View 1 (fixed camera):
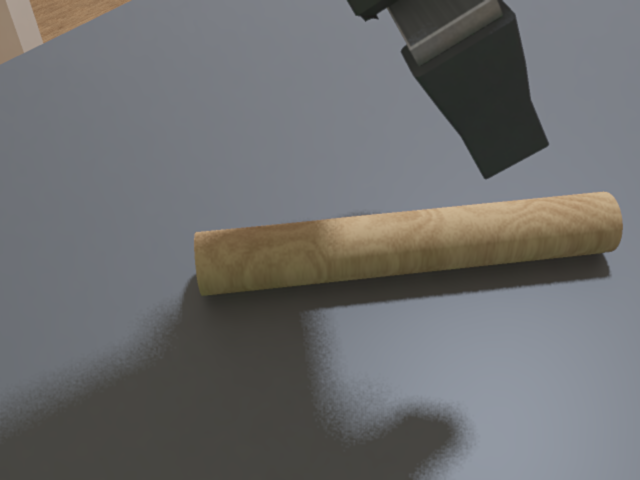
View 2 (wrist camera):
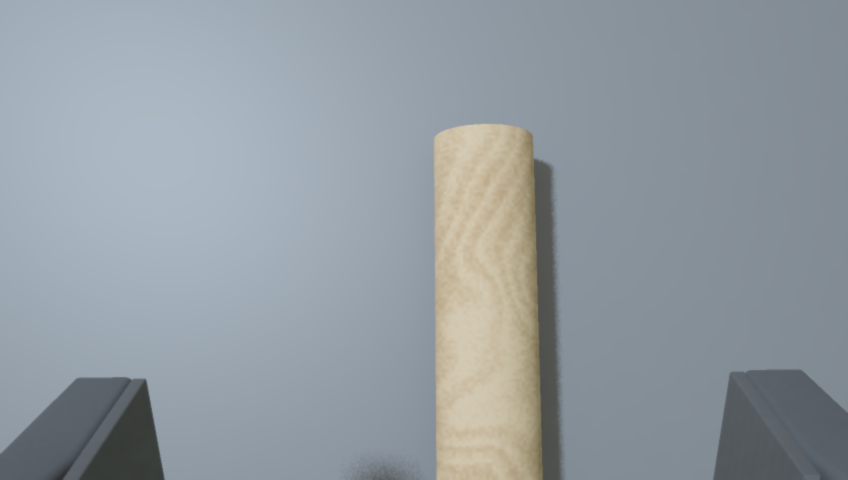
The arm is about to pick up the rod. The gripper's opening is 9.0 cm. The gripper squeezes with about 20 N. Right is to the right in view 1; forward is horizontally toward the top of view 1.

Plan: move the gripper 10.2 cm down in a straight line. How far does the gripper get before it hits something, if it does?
About 7.6 cm
